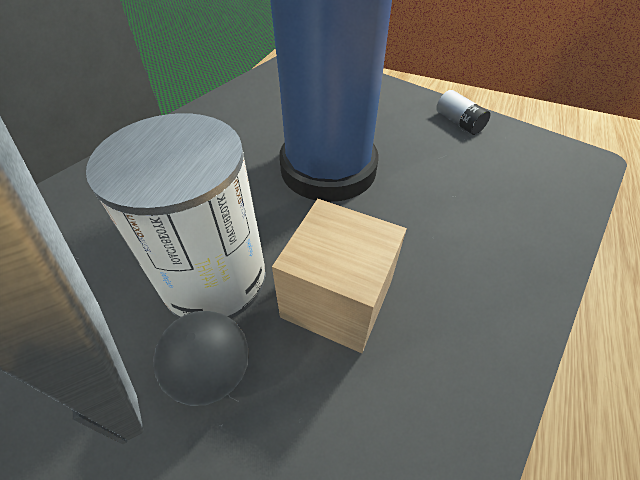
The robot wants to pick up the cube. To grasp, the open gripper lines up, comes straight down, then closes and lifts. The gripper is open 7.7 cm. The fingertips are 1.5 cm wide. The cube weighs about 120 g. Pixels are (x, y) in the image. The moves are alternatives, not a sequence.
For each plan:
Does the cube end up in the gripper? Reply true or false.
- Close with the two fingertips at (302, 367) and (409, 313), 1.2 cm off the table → false
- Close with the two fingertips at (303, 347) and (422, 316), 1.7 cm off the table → false
